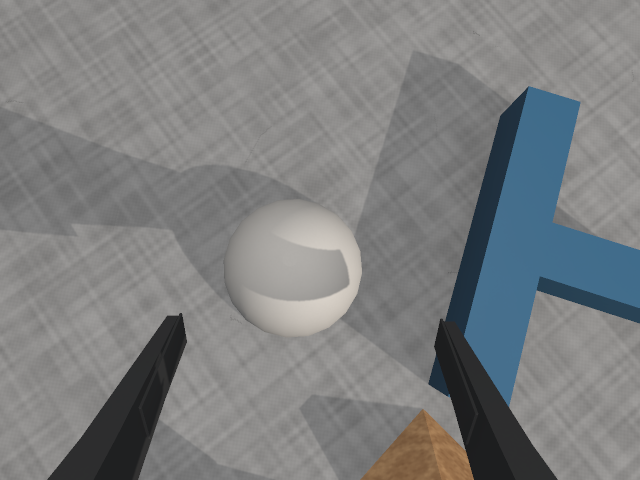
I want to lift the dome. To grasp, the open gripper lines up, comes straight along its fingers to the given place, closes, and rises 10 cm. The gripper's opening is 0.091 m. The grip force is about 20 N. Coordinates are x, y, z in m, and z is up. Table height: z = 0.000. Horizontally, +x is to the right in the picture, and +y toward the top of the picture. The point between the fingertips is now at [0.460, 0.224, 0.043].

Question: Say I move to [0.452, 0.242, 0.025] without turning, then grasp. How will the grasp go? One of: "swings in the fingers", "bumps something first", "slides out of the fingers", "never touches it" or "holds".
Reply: slides out of the fingers

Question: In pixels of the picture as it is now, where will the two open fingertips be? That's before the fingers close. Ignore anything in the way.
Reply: [180, 282] and [401, 286]
